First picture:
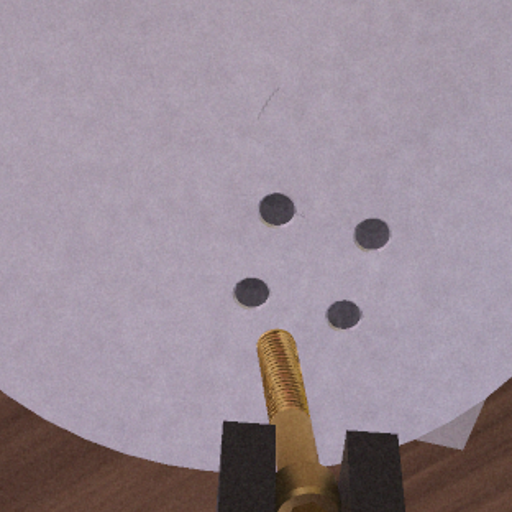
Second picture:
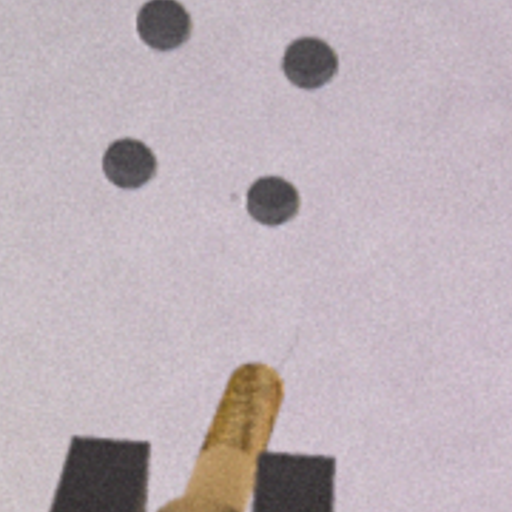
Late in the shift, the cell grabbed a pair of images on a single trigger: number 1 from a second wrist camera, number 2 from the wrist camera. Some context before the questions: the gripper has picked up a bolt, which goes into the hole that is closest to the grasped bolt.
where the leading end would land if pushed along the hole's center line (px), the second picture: [272, 233]
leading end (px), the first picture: [275, 344]
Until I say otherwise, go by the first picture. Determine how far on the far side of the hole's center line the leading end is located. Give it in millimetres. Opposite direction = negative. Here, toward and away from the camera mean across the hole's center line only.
-4
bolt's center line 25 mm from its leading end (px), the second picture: [216, 496]
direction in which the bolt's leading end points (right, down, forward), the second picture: [0.08, -0.36, 0.93]
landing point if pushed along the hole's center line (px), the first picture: [276, 190]
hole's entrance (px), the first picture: [277, 210]
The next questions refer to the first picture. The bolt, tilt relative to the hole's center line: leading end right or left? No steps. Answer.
left
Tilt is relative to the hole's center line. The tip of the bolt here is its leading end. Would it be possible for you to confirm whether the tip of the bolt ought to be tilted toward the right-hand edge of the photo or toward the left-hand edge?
It ought to be tilted toward the right-hand edge.
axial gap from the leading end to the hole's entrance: 48 mm
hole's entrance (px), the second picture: [271, 202]
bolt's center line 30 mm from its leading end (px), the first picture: [298, 469]
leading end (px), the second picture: [256, 387]
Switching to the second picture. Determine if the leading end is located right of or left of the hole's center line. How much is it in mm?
0 mm
